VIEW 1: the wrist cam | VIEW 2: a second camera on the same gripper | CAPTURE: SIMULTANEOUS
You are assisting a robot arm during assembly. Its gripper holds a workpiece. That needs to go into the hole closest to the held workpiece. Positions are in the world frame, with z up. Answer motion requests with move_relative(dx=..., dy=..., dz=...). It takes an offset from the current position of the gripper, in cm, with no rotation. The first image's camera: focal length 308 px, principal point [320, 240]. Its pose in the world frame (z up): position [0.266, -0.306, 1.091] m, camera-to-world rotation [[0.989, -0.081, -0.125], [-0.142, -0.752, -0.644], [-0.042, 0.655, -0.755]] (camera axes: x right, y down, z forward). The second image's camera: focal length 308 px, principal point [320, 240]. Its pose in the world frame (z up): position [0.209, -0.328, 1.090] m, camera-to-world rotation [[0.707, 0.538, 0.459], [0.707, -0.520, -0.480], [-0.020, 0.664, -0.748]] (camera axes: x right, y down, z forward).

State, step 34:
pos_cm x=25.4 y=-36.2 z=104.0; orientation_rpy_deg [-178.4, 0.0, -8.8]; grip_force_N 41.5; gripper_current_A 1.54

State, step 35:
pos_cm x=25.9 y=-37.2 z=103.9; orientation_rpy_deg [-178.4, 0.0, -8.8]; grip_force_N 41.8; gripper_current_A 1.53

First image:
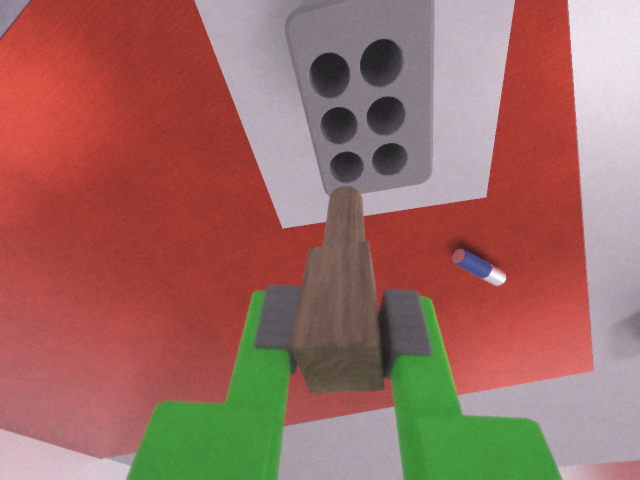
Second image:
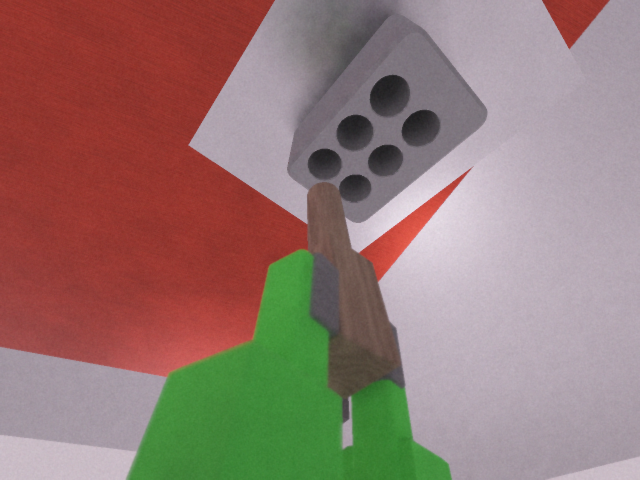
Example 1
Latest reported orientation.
[-178.4, 0.0, -8.8]
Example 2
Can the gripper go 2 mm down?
move_relative(dx=0.0, dy=0.0, dz=-0.2)
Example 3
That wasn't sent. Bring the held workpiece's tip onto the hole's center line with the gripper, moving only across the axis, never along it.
move_relative(dx=0.1, dy=-0.1, dz=0.0)
